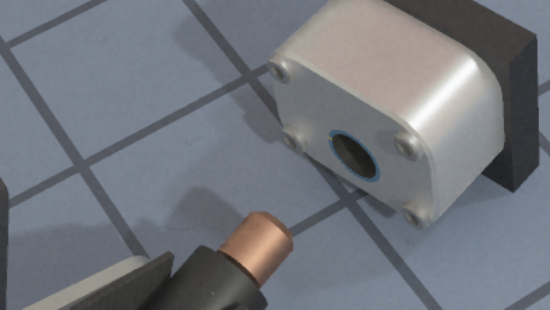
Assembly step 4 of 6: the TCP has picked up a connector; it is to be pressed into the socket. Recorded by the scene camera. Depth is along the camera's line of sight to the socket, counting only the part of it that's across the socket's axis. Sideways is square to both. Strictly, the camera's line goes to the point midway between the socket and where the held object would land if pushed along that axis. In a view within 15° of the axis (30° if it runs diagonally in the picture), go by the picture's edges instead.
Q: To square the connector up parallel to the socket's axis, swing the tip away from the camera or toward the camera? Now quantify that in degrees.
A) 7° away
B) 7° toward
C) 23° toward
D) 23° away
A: A
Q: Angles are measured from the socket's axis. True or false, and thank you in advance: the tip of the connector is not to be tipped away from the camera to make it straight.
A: False
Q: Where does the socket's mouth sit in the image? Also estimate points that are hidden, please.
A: [354, 156]
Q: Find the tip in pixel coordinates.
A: [277, 224]
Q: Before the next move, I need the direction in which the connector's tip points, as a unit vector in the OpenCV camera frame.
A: [0.61, -0.68, 0.41]
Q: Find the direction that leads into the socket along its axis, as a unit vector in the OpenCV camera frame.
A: [0.62, -0.58, 0.52]
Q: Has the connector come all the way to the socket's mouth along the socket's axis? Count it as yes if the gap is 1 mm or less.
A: No
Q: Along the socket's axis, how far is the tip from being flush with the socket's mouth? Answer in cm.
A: 2.3 cm
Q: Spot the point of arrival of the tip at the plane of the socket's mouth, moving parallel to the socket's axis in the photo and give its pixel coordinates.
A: [348, 153]
